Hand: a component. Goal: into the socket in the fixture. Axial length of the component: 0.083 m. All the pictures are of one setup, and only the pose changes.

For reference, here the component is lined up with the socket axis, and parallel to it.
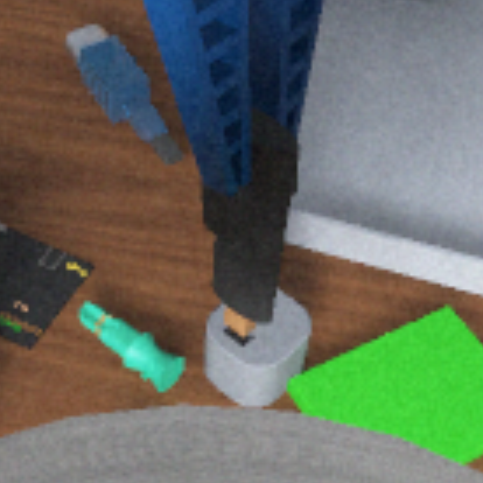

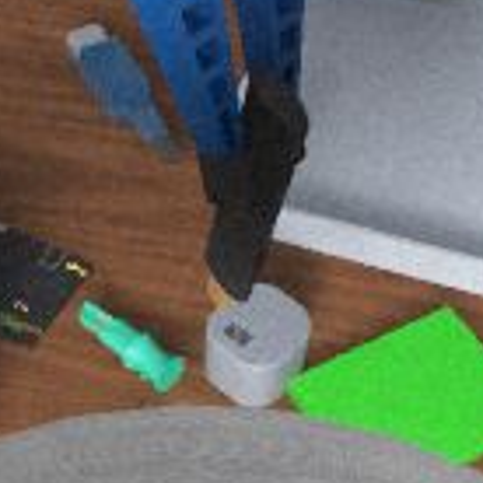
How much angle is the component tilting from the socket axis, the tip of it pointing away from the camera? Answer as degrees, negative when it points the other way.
1
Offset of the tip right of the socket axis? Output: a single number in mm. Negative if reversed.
-7.4
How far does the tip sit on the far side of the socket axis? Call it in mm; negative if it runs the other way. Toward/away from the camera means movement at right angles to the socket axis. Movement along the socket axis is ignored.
6.1
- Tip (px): (219, 297)
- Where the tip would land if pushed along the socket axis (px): (218, 317)
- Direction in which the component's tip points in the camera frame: [-0.16, 0.44, 0.89]

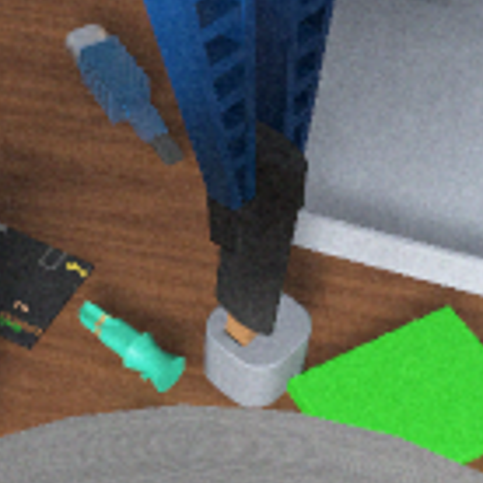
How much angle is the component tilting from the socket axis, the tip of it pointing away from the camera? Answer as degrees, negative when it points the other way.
1
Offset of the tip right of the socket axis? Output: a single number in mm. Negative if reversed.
0.7
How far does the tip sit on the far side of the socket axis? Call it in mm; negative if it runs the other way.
-2.1
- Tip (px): (240, 333)
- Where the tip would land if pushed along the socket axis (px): (240, 338)
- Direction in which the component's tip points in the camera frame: [-0.04, 0.46, 0.89]

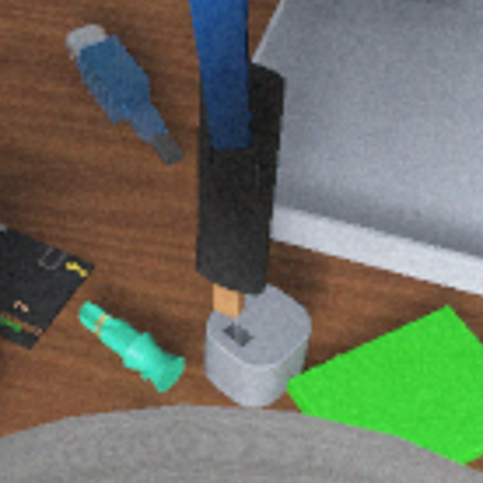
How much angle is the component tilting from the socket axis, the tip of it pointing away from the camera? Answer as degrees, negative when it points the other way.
-9
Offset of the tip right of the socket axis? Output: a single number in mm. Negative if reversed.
-4.2
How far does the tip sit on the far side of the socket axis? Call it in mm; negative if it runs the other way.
2.8
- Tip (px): (228, 308)
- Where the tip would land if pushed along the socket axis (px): (227, 326)
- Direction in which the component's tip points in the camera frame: [-0.01, 0.61, 0.79]

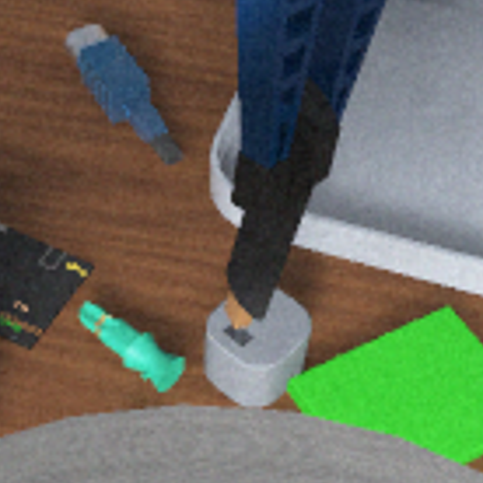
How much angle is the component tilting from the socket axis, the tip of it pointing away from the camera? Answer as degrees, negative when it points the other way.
-5
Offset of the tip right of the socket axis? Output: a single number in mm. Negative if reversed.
-1.1
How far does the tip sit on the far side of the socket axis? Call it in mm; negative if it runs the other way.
-1.4
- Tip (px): (236, 317)
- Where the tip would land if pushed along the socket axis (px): (235, 336)
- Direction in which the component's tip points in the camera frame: [-0.18, 0.53, 0.83]

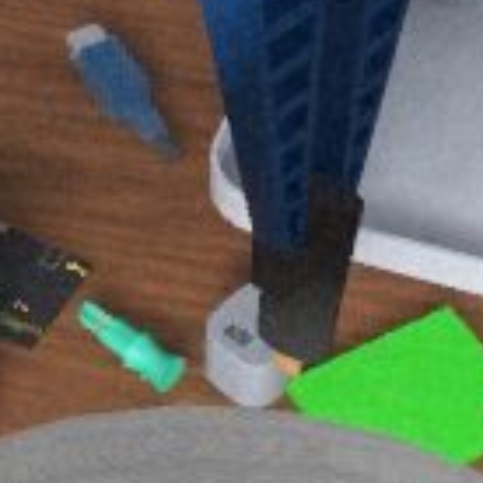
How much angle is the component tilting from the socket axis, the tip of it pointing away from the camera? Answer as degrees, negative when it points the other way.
3
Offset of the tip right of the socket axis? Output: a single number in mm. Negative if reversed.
18.3
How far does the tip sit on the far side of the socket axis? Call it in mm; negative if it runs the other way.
-13.5
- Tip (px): (288, 365)
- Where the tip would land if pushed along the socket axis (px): (287, 373)
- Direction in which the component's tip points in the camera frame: [0.02, 0.42, 0.91]

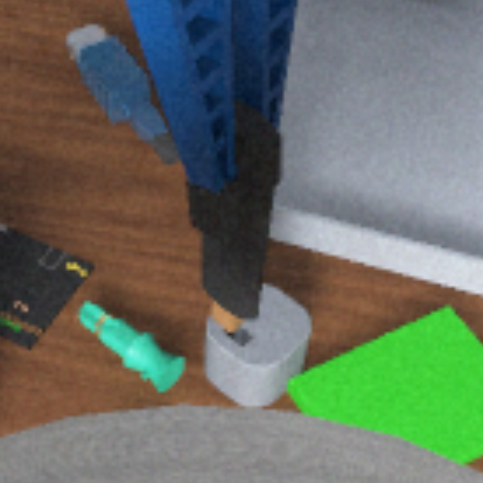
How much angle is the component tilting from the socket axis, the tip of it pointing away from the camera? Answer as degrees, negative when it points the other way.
0
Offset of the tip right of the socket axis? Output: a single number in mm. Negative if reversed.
-4.3
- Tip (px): (227, 321)
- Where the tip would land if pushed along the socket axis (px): (226, 333)
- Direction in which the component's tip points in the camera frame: [-0.02, 0.47, 0.88]

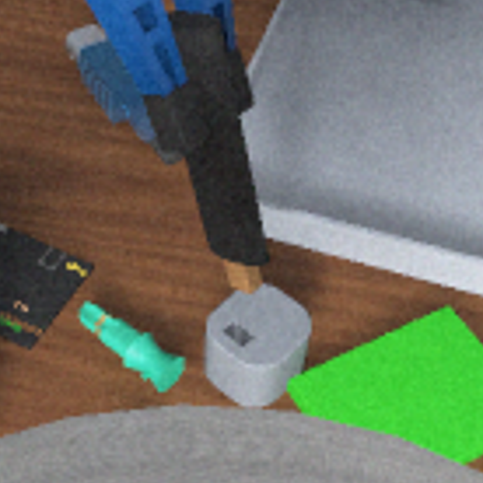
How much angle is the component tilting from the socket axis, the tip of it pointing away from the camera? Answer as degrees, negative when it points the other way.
-13
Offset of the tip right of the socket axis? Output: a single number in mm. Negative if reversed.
0.9
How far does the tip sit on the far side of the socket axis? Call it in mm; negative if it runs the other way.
1.8
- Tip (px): (246, 286)
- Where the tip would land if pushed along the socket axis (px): (241, 329)
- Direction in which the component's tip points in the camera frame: [0.23, 0.67, 0.71]
